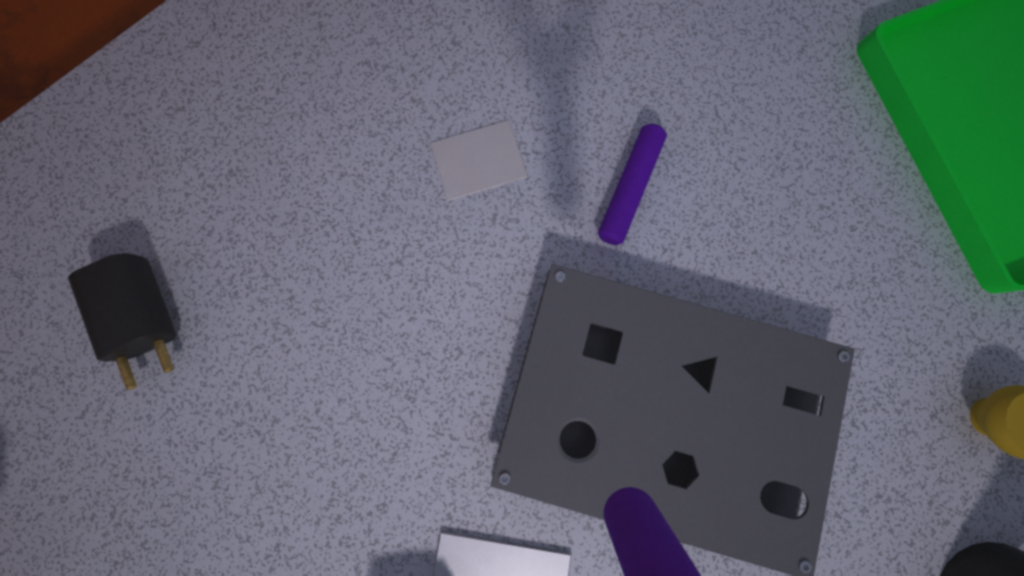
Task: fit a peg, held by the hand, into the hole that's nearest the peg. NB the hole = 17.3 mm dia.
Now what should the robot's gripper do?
Tilt the peg's tail end 2 degrees right and 6 degrees toward the top of the picture, pivoting on its tip. Move the peg 2.7 mm toward the top of the picture. Then slide it straight in.
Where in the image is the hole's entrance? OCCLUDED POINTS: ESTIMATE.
(578, 440)
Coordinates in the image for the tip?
(628, 510)
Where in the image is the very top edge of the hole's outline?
(577, 421)
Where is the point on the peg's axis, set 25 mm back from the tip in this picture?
(653, 561)
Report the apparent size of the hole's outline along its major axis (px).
38 px
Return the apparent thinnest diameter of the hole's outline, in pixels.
37 px
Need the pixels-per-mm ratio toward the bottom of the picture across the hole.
2.2
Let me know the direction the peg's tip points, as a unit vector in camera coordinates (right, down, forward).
[0.03, 0.03, 1.00]
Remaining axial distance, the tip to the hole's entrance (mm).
Unclear when looking along the axis: roughly 73 to 96 mm. A side view would settle it.
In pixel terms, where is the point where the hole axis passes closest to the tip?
(626, 500)
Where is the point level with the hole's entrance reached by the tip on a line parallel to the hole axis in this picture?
(579, 446)
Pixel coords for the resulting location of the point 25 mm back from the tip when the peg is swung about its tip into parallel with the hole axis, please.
(657, 549)
